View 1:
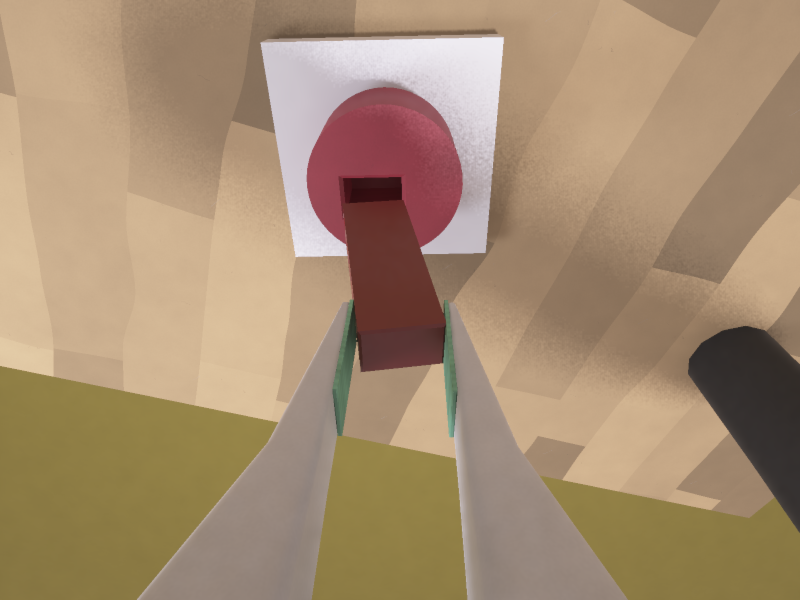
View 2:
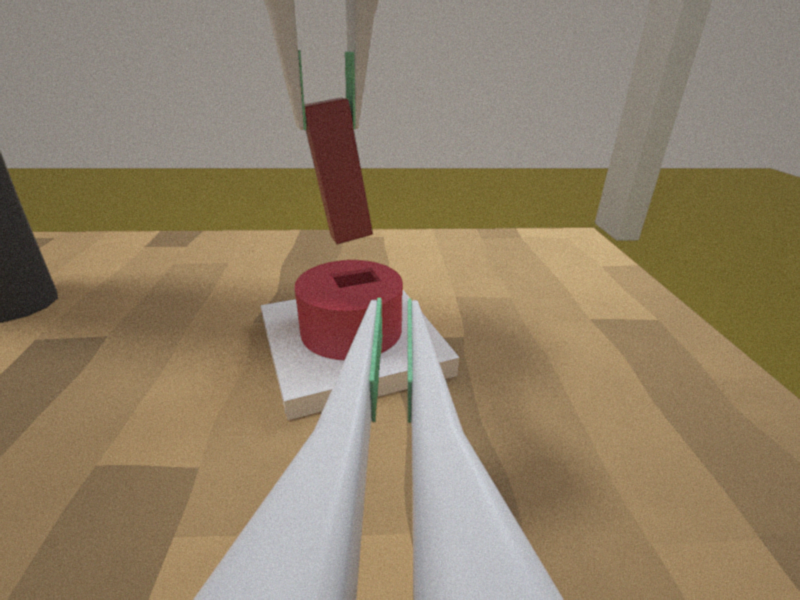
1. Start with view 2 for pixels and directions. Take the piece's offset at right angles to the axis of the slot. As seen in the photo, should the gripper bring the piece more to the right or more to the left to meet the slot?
It should bring it more to the right.

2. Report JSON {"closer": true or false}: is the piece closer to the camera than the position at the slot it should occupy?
{"closer": true}

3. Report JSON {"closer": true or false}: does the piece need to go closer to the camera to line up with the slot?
{"closer": false}

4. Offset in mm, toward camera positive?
4.6 mm

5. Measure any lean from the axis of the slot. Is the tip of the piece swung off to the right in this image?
Yes.

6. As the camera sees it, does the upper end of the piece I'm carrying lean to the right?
No
